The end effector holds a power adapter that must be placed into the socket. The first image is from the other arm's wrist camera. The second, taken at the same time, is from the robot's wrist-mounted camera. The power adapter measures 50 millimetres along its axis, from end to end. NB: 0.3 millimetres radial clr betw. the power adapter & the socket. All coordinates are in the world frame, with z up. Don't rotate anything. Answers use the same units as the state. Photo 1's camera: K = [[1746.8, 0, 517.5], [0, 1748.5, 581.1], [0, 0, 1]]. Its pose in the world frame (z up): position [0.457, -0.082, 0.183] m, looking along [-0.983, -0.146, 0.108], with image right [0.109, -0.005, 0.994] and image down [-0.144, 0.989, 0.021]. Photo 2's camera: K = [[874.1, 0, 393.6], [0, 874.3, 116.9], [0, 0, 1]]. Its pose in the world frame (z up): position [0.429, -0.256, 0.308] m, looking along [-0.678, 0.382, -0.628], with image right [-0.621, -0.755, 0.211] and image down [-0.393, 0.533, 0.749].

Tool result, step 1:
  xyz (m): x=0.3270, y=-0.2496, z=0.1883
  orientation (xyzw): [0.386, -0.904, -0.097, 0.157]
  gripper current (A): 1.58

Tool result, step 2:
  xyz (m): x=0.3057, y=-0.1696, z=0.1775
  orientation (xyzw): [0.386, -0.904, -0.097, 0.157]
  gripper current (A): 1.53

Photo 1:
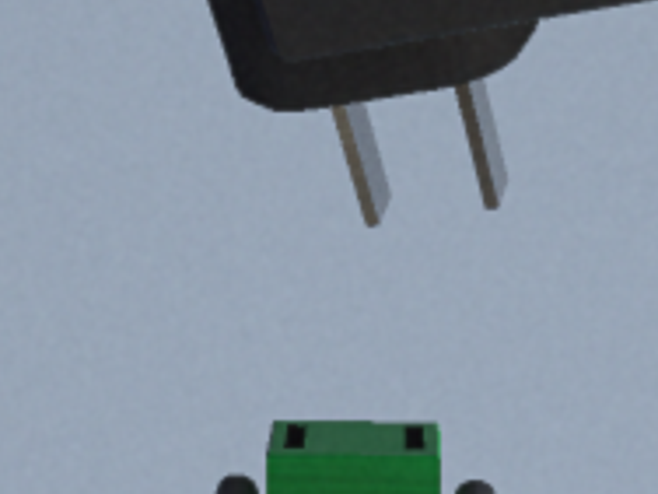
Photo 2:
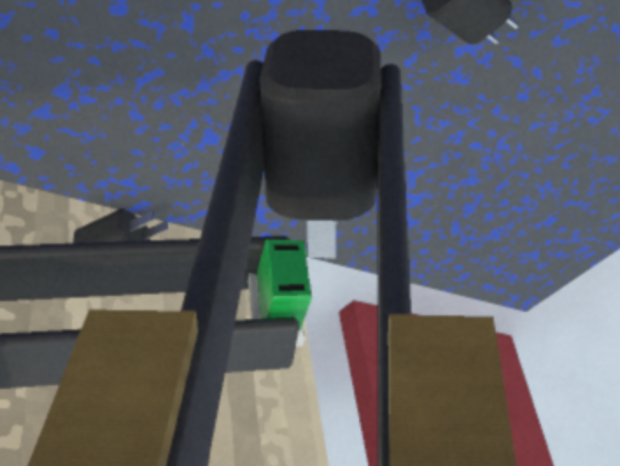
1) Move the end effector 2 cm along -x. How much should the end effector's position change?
x=-0.0200, y=0.0000, z=0.0000
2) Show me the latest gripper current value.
1.53 A
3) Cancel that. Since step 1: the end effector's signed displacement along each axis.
x=-0.0213, y=0.0800, z=-0.0108
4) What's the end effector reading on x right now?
0.3057 m
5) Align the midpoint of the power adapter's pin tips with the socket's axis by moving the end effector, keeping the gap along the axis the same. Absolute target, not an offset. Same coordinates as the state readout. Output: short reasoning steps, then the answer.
Now at x=0.3057, y=-0.1696, z=0.1775
Move by x=0.0020, y=0.0017, z=-0.0087
x: 0.3057 + 0.0020 = 0.3077
y: -0.1696 + 0.0017 = -0.1679
z: 0.1775 - 0.0087 = 0.1688
Final answer: x=0.3077, y=-0.1679, z=0.1688
